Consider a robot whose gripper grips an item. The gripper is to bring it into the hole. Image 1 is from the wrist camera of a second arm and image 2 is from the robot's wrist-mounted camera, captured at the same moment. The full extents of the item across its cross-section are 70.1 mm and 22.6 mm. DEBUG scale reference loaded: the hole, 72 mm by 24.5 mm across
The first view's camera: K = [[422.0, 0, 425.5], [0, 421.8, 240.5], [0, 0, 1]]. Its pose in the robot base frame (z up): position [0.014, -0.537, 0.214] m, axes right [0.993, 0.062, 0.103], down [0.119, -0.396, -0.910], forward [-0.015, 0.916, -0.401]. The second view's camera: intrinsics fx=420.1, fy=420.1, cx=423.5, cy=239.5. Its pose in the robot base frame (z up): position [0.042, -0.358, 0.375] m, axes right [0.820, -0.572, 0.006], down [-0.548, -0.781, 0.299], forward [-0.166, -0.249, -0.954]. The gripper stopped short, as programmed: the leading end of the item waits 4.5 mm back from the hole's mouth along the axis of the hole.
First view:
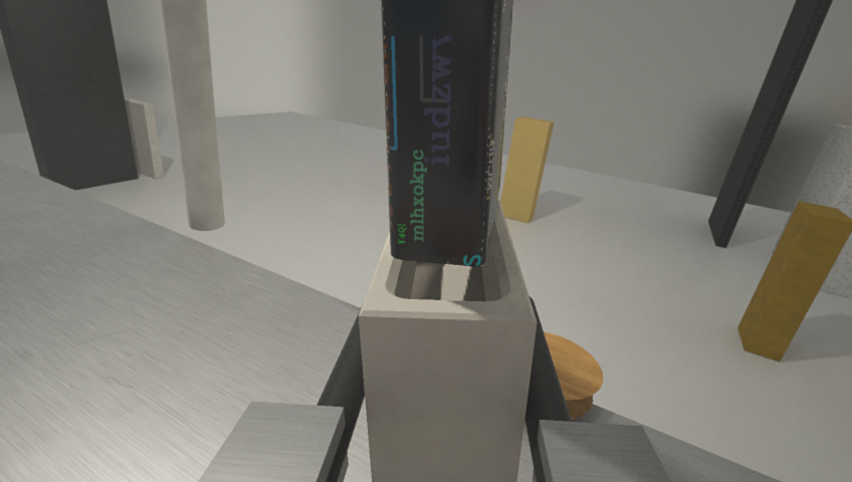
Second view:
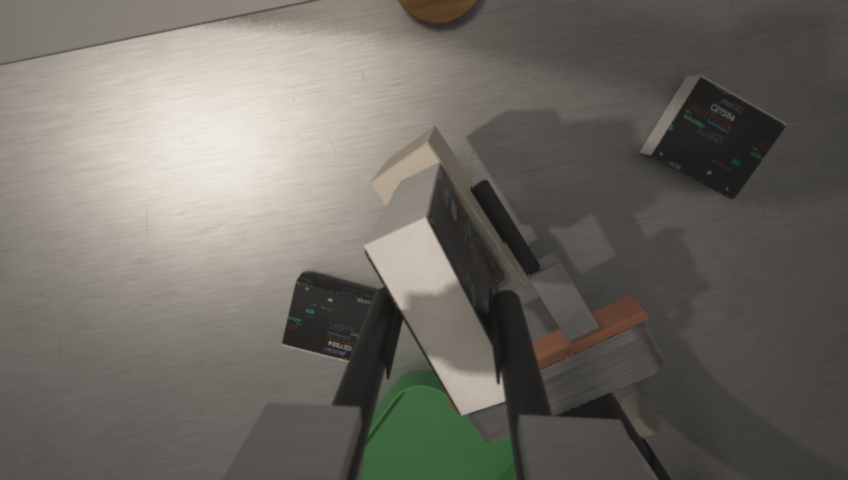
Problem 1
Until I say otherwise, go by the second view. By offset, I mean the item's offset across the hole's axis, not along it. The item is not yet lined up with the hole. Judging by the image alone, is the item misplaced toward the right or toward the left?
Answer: Toward the left

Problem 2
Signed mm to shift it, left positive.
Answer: -0.8 mm
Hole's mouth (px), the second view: (452, 239)

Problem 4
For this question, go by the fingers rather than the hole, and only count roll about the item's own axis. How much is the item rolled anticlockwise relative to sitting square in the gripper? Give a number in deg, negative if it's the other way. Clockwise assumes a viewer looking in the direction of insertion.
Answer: +26
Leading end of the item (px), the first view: (456, 212)
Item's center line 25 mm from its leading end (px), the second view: (449, 252)
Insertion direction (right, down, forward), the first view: [0.00, 0.91, 0.41]
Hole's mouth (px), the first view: (449, 231)
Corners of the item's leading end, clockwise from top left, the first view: (440, 180), (500, 183), (485, 268), (386, 259)
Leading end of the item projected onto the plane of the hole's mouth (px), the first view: (456, 226)

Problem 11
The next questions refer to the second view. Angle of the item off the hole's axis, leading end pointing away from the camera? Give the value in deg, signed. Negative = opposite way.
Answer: +1

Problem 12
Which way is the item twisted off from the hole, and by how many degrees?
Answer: Clockwise, 8°
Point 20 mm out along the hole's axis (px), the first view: (450, 164)
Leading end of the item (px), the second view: (450, 233)
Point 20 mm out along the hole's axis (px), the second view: (451, 254)

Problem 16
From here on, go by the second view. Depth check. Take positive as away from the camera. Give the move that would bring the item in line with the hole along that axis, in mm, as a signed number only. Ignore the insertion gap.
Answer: +4.8

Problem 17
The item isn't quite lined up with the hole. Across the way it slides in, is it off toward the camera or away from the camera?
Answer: toward
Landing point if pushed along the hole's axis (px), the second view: (451, 230)

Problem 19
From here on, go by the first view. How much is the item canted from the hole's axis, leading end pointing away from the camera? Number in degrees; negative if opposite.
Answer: -1
